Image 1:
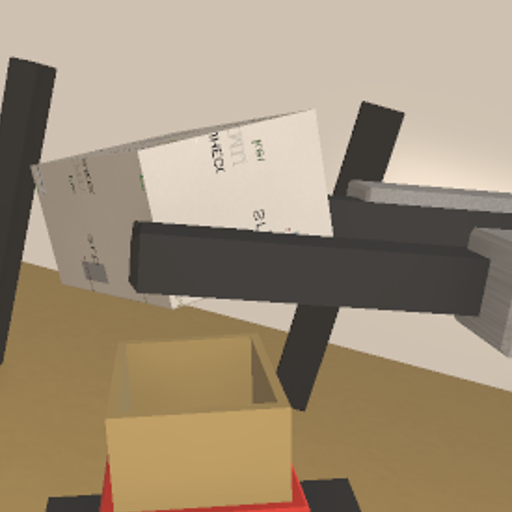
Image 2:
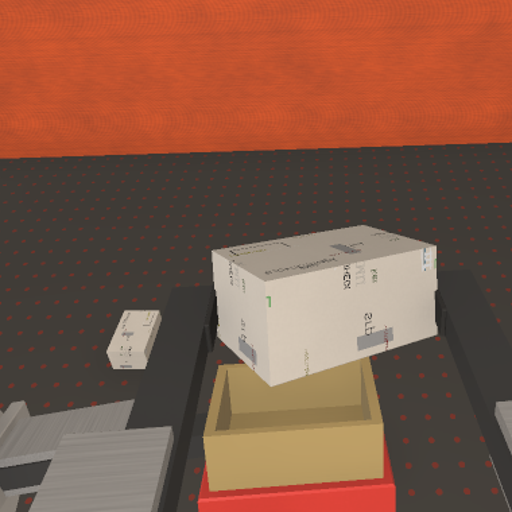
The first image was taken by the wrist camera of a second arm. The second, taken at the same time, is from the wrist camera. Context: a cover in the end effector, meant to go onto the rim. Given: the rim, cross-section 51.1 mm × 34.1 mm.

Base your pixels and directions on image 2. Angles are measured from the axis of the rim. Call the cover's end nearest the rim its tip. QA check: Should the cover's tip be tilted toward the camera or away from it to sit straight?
The tip should be tilted 9° away from the camera.
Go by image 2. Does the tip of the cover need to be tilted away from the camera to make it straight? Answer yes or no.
yes
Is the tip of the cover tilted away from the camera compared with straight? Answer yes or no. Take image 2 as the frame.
no
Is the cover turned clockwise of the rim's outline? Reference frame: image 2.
No.
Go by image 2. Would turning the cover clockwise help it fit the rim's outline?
Yes.
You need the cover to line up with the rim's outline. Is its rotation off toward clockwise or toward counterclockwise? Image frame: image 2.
It's off toward counterclockwise.
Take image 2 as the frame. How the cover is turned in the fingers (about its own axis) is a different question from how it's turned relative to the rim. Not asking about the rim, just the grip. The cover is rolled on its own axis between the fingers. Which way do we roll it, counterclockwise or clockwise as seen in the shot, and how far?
Clockwise, 28°
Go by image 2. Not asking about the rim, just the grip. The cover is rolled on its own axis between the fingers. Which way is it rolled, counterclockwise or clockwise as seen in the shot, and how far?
Counterclockwise, 28°
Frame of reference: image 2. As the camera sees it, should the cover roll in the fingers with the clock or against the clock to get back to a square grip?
with the clock
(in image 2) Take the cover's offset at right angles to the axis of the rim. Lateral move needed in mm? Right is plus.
-10.7 mm
